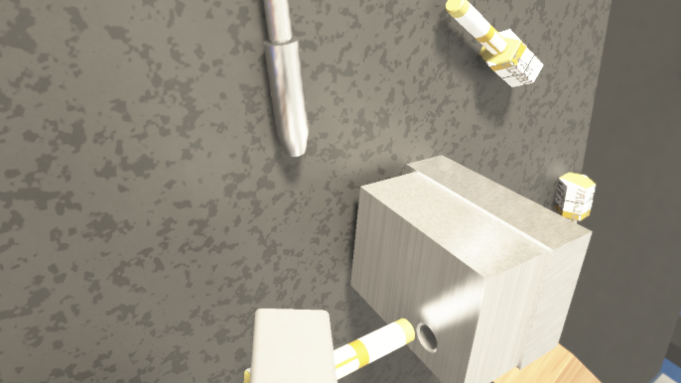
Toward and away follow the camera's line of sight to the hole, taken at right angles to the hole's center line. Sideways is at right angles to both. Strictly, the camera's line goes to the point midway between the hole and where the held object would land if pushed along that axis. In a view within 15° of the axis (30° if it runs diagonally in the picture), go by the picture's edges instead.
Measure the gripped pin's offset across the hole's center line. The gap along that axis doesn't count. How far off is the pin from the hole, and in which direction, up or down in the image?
4 mm up
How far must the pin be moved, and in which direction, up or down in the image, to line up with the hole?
4 mm down
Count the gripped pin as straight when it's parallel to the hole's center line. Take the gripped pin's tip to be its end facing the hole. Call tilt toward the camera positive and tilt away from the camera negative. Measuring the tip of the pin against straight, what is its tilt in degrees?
-3°
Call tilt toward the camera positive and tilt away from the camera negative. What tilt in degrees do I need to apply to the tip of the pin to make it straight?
+3°
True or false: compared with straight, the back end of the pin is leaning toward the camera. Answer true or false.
true
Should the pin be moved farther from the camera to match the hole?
No
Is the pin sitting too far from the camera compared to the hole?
Yes
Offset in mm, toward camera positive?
-2 mm
